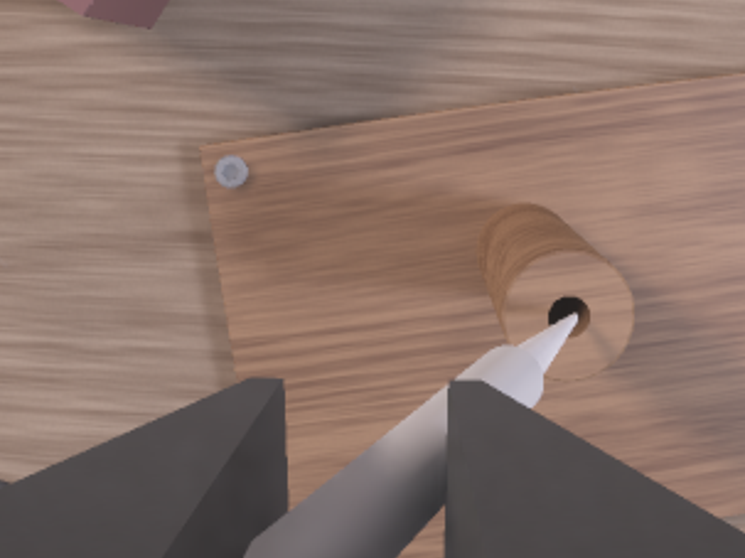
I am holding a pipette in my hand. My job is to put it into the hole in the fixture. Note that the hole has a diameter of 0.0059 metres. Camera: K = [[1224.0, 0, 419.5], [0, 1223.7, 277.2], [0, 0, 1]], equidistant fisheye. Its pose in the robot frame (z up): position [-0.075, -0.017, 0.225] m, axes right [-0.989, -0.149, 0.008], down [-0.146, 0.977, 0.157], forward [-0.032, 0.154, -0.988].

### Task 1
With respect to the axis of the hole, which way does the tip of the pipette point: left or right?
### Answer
Right
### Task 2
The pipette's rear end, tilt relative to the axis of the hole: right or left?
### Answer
Left
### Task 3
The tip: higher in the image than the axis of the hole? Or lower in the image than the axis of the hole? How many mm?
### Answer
Higher, 0.5 mm
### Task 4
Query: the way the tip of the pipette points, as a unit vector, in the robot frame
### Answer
[-0.31, -0.05, -0.95]
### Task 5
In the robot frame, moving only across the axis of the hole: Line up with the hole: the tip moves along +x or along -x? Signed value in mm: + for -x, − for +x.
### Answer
-0.2
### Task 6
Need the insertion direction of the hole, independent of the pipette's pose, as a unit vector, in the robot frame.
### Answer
[0.00, 0.00, -1.00]
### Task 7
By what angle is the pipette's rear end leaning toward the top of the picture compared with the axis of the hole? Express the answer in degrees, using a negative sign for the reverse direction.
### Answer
-0.2
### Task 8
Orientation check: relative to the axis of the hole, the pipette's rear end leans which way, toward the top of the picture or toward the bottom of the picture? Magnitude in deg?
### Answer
Down, 0.2°
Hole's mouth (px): (569, 316)
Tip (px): (574, 317)
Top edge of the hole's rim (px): (569, 295)
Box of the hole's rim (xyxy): [547, 295, 590, 338]
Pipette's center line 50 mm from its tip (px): (473, 414)
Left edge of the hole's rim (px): (547, 317)
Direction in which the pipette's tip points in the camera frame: [0.31, -0.15, 0.94]
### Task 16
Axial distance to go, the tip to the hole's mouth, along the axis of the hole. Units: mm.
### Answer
Hard to tell when looking along the axis: roughly 0 to 18 mm. A look from the side would settle it.
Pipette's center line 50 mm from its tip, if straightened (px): (644, 418)
